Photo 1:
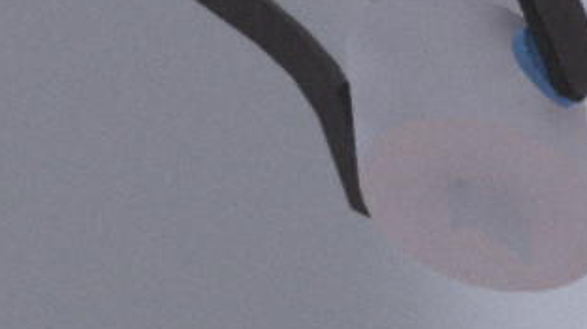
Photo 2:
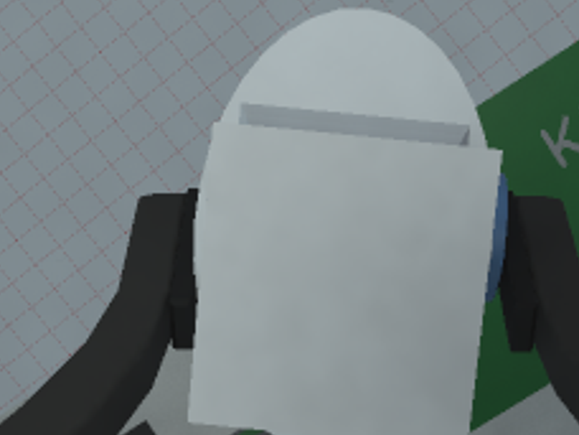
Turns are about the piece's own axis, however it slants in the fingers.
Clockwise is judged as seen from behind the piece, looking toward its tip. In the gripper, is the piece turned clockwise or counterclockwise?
Clockwise
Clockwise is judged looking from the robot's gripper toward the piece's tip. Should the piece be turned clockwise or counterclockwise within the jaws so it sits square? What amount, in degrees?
Counterclockwise, 5 degrees
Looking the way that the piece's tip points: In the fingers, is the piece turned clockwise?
Yes
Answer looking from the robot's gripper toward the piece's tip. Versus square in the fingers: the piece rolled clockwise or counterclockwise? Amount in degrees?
Clockwise, 5 degrees
